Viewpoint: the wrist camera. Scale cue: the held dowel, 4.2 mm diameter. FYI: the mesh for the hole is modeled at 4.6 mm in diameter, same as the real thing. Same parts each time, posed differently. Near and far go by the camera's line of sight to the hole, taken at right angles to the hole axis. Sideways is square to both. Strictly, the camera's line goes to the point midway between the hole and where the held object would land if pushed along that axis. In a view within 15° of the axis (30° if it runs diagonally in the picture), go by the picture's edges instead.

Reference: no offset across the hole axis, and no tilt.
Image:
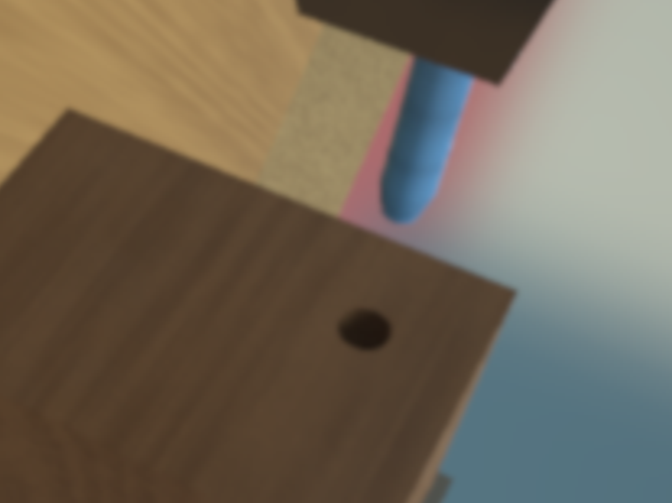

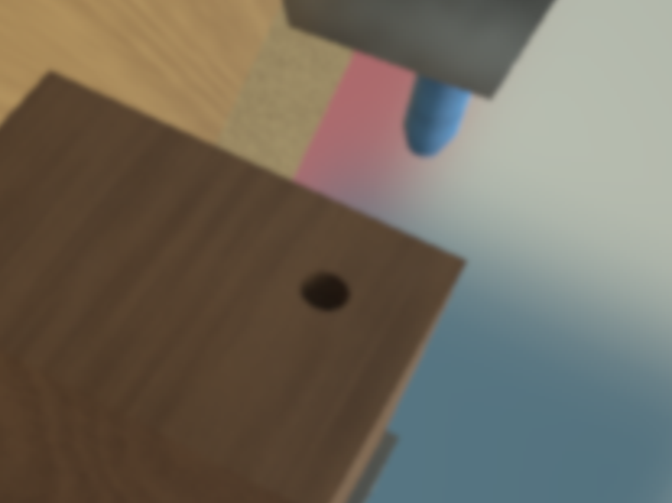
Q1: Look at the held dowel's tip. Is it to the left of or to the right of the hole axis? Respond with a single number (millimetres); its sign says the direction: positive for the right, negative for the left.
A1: +3.5
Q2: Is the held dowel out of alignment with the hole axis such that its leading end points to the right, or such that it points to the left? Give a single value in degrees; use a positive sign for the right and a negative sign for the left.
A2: +3

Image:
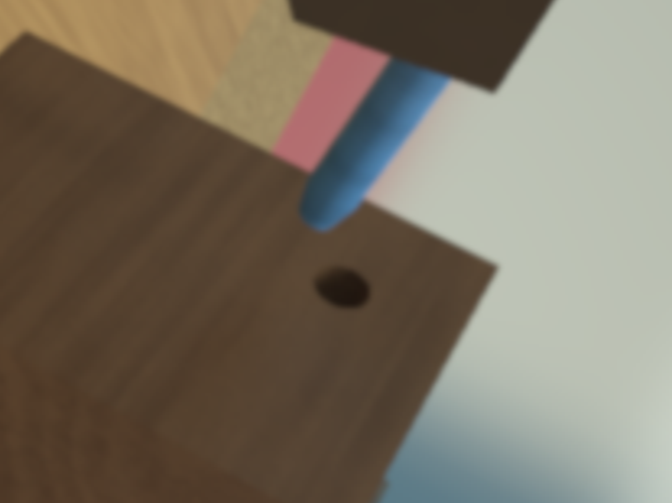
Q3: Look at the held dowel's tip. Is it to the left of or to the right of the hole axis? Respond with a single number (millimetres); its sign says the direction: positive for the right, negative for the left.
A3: -4.0
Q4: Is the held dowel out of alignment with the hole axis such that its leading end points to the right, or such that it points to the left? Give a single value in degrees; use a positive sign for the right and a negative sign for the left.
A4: -11
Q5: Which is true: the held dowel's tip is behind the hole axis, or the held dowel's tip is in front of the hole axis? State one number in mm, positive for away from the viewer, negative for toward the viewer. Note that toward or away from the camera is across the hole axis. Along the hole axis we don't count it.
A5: +0.2

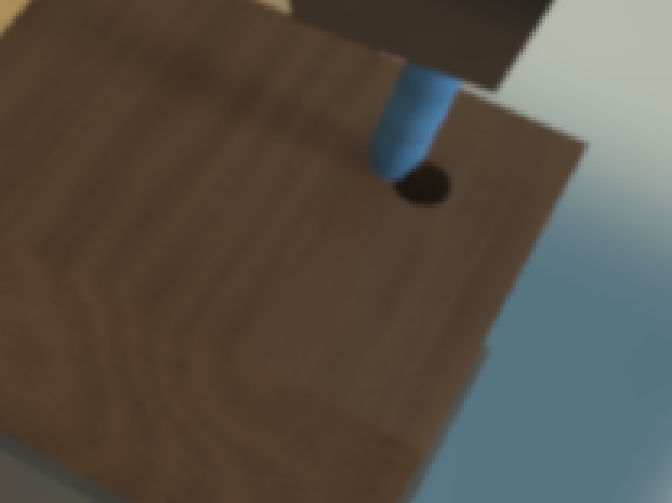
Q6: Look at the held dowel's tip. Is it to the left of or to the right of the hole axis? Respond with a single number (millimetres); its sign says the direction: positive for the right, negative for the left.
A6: -2.9
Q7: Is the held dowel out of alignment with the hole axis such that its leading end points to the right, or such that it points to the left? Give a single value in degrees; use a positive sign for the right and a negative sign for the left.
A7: -4
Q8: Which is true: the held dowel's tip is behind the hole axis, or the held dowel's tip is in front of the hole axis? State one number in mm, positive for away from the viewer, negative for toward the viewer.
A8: +0.4

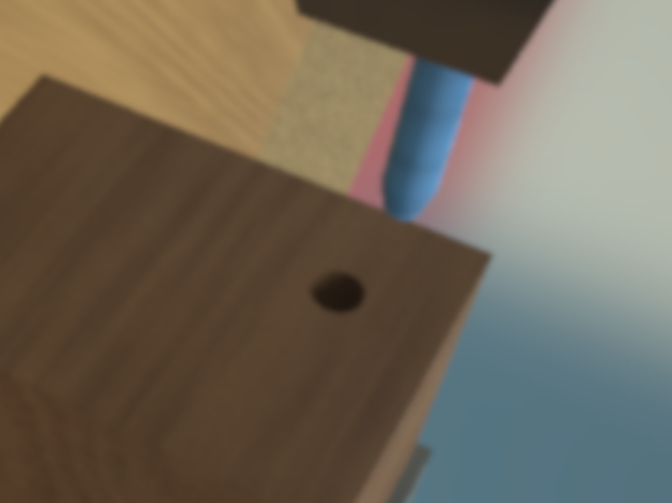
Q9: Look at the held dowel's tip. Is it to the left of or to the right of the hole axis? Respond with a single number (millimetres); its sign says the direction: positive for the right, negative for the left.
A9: +3.1
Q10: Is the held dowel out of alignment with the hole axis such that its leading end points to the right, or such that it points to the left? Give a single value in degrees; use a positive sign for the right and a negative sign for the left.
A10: 0
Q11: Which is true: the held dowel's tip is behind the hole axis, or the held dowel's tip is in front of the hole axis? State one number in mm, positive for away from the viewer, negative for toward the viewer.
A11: -0.8

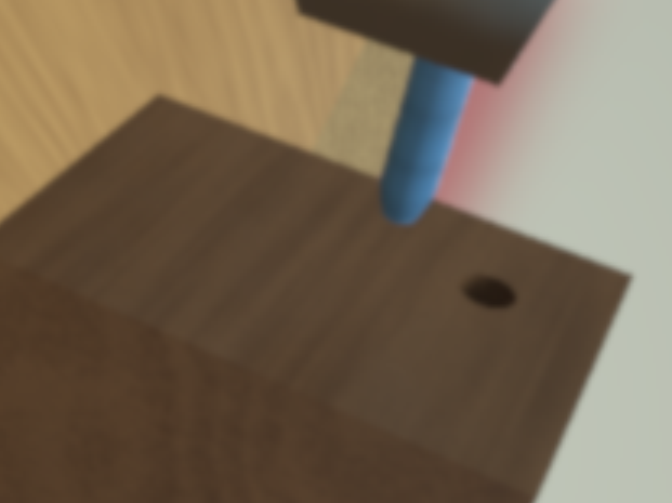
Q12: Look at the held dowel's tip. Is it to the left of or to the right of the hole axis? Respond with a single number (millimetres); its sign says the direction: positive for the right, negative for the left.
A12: -8.5
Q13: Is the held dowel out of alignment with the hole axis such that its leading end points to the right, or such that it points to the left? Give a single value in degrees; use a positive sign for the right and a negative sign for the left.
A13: +1
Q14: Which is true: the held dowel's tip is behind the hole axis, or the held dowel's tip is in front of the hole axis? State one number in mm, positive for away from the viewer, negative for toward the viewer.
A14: -5.0

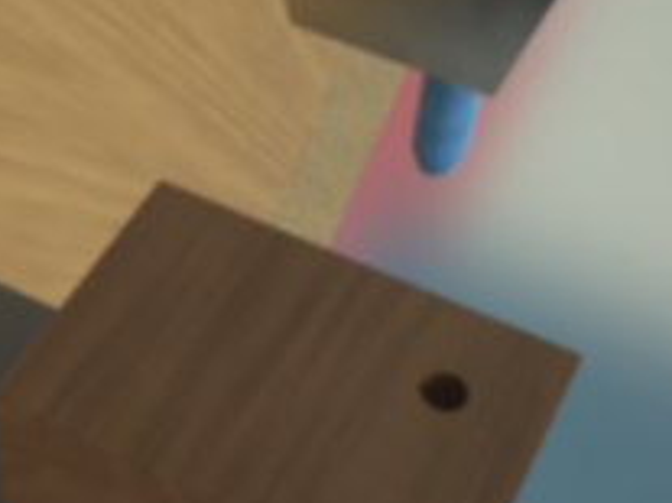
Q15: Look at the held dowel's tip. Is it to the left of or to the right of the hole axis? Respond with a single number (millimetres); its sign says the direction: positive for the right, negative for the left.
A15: -7.2
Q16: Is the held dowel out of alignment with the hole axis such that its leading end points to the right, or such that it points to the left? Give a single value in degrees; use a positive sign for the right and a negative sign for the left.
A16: +3
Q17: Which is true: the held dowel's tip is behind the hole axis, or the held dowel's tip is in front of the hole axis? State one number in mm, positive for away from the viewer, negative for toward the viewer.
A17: +0.5

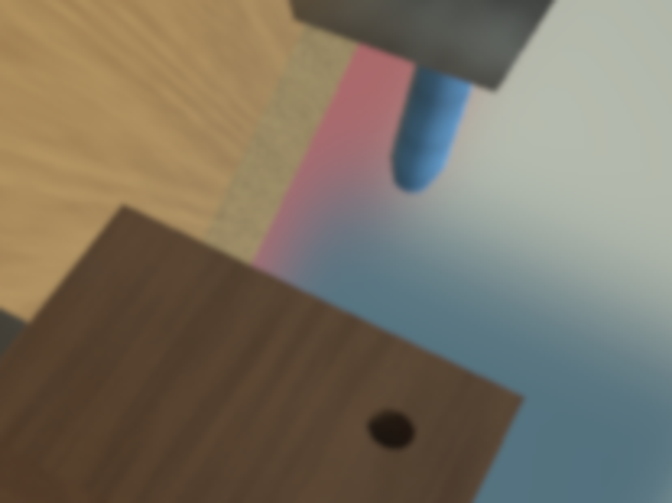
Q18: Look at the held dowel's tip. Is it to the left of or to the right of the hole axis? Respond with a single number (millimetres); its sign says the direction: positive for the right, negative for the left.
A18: -7.1
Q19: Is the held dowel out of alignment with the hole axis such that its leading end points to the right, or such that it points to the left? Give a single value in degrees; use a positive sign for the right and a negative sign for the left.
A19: +3
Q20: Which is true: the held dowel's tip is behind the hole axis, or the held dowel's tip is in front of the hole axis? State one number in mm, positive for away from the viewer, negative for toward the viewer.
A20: +0.7
